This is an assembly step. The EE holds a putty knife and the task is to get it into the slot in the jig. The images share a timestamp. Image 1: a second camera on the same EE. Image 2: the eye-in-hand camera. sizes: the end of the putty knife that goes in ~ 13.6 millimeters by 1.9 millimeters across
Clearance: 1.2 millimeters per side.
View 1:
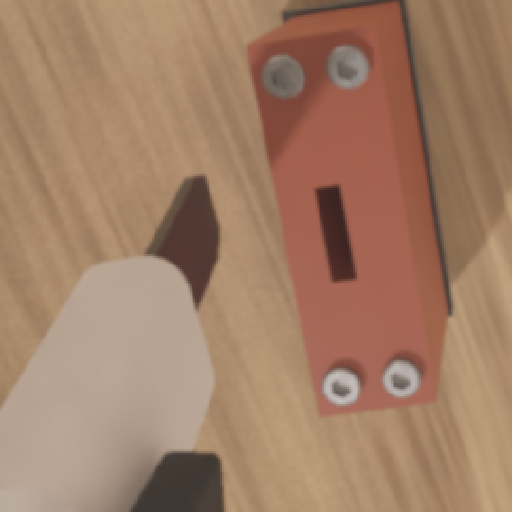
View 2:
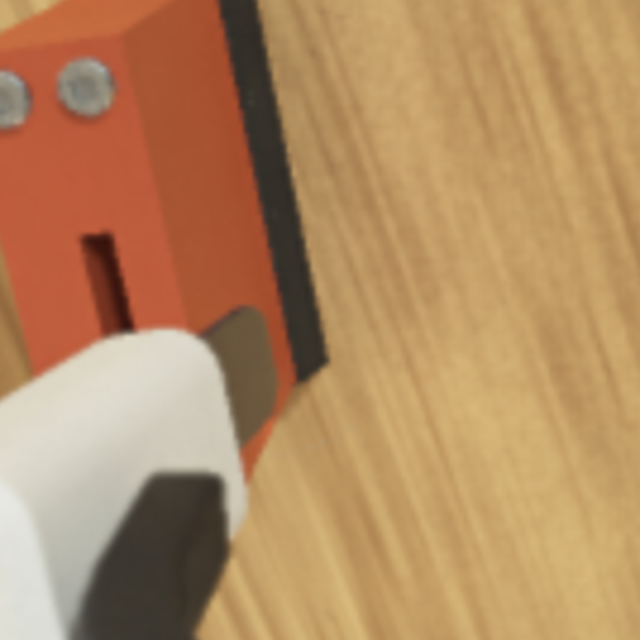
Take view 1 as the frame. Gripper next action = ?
Swing the putty knife's back end 8 deg up in the image, pivoting on its tip. Shift the putty knife 20 mm right and 6 mm down in the image. Then push it straight in.

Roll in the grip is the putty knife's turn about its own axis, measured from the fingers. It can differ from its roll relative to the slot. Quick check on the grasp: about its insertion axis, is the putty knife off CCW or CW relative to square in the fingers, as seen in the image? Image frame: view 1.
CCW

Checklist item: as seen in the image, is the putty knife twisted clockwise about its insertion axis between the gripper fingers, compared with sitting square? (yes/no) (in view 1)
No
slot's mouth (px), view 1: [335, 234]
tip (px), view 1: [209, 201]
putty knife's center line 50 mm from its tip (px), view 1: [150, 329]
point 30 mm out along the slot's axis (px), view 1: [313, 280]
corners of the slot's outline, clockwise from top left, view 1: [314, 187], [340, 184], [357, 279], [331, 283]
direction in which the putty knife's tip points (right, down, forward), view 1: [0.00, -0.49, 0.87]
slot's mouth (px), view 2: [110, 296]
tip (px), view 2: [268, 350]
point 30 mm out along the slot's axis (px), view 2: [44, 372]
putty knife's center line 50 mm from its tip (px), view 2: [168, 438]
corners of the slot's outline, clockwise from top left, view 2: [77, 236], [112, 231], [141, 354], [108, 359]
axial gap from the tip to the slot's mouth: 3 mm
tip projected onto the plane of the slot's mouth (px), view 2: [271, 342]
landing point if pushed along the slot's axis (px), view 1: [213, 197]

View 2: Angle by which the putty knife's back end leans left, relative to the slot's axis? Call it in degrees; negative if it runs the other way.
2

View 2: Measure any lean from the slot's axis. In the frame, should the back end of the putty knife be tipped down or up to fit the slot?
down

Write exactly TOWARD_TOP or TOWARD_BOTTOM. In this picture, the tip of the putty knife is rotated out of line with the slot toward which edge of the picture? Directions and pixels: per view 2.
TOWARD_BOTTOM
